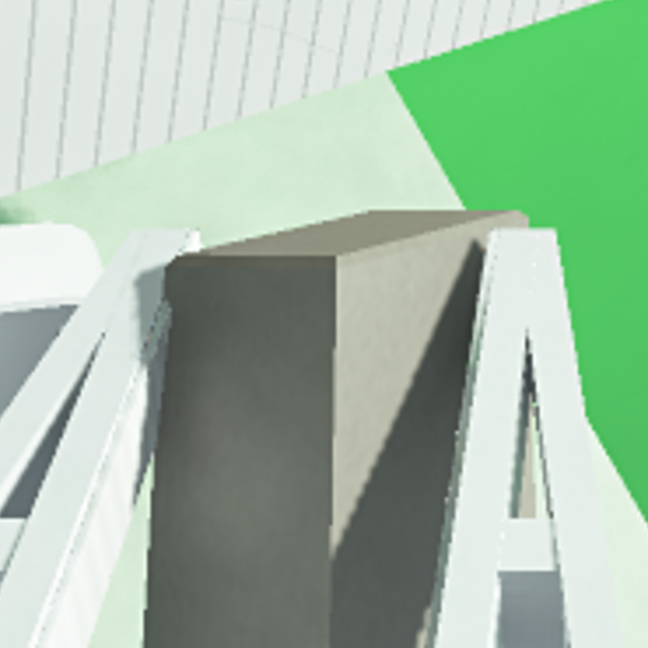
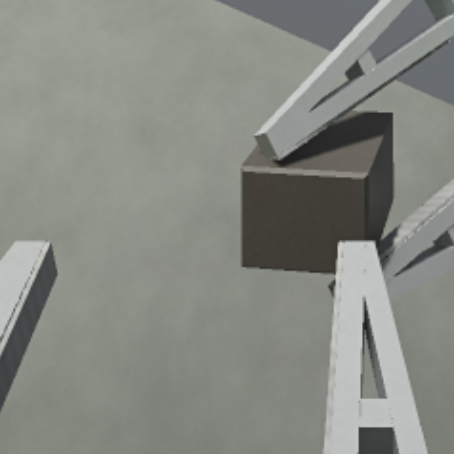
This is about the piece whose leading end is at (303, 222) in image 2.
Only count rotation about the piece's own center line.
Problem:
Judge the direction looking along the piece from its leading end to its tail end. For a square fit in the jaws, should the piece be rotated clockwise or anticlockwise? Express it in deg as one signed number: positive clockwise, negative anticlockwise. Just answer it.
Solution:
-30.0

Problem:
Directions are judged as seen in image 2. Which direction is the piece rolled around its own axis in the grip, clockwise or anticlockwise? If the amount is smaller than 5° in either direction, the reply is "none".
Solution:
Clockwise

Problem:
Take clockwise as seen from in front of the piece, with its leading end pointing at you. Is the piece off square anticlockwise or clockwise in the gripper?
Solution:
Clockwise

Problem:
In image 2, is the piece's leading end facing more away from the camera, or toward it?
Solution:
Toward

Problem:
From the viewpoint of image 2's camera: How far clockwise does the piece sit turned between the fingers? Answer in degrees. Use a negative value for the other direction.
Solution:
30.0
